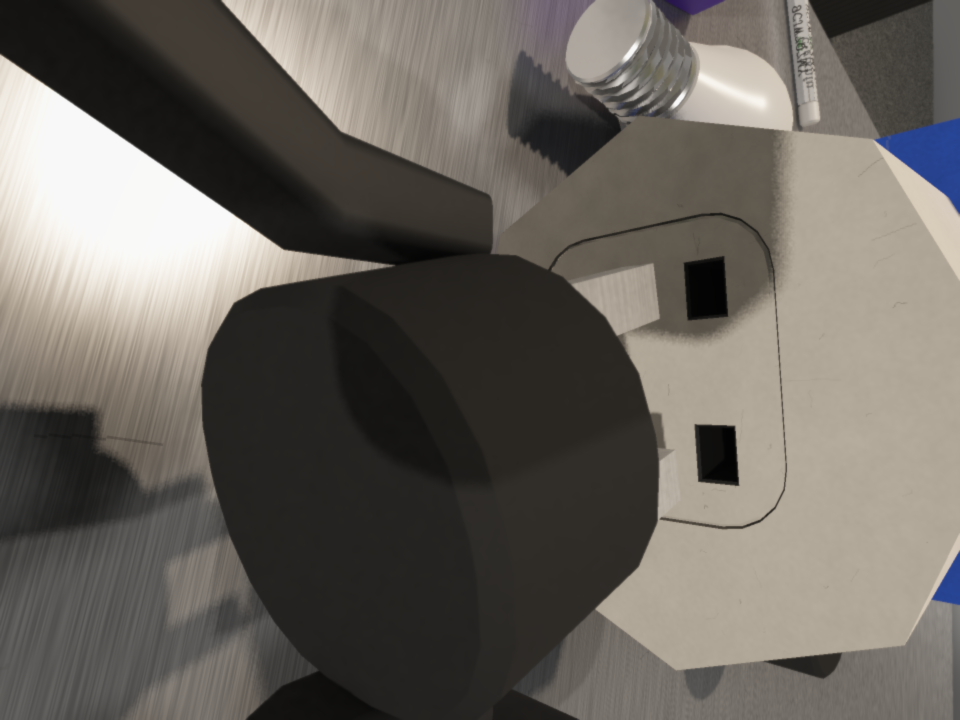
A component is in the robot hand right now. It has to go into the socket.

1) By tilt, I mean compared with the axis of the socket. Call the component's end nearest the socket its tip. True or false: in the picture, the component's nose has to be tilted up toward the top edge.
False

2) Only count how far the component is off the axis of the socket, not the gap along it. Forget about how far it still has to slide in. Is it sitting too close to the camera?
No

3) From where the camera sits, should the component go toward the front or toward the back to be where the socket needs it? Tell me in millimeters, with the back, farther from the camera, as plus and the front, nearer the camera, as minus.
-0.9 mm

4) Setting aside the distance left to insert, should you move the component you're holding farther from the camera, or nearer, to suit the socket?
Nearer

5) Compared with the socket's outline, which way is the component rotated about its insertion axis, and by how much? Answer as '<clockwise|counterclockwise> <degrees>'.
clockwise 2.4

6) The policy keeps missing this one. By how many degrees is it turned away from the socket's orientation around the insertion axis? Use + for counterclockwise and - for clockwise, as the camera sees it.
-2.4°

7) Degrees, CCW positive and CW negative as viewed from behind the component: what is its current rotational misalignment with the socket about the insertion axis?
-2.4°
